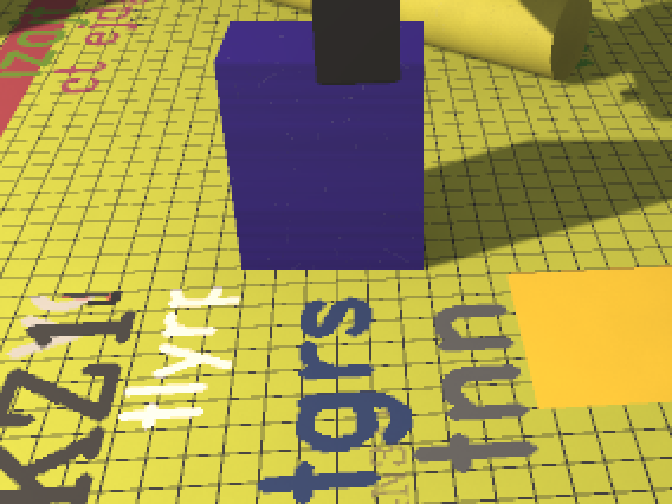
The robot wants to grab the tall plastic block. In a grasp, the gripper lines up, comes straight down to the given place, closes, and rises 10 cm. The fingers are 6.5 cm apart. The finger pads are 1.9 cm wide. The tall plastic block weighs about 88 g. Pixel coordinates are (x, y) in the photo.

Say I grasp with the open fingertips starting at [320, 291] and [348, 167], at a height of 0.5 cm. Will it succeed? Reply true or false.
true
